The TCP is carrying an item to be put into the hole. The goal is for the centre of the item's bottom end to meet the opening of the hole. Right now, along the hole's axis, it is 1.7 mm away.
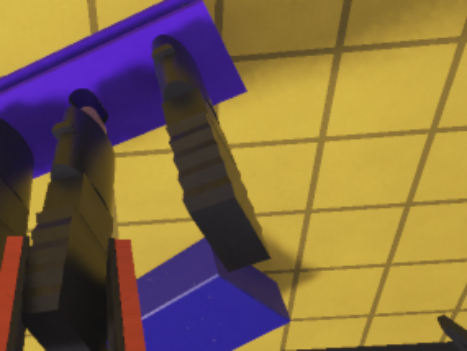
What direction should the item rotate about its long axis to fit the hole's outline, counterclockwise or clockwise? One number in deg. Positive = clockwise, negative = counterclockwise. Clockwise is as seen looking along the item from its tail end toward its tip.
-3
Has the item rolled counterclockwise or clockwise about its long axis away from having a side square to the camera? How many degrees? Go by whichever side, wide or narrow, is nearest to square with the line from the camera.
32° counterclockwise
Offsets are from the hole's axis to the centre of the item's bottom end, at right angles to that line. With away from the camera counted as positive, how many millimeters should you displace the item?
-4.3 mm
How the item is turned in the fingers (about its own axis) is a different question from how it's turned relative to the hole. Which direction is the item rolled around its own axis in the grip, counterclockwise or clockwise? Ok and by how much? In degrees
28° counterclockwise
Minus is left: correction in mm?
-1.1 mm
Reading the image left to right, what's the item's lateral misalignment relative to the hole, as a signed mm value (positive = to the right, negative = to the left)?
+1.1 mm
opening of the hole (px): (88, 108)
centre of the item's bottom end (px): (92, 121)
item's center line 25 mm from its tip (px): (83, 183)
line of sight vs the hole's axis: 41°
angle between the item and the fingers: 13°
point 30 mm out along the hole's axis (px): (91, 183)
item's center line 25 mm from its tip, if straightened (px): (95, 184)
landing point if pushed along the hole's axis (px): (92, 118)
